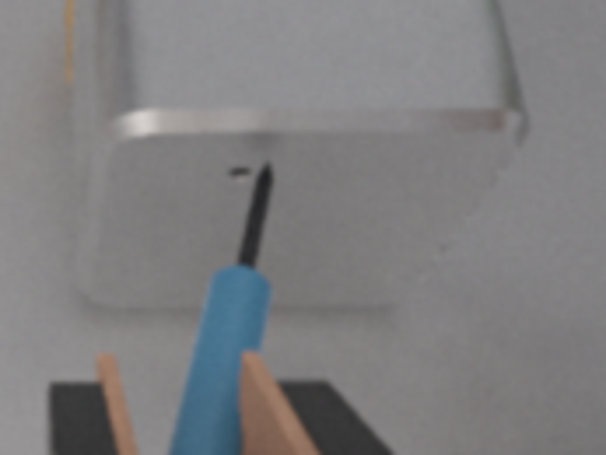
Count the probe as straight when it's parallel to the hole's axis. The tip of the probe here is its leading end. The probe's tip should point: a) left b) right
a
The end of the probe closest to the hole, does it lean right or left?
It leans right.
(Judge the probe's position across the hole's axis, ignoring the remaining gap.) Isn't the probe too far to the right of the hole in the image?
Yes
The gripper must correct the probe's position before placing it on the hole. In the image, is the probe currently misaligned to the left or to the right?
To the right
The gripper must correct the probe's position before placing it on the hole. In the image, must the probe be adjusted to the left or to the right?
To the left
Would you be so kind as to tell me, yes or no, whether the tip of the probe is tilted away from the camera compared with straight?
Yes
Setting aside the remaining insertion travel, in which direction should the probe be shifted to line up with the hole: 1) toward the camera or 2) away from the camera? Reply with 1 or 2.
2
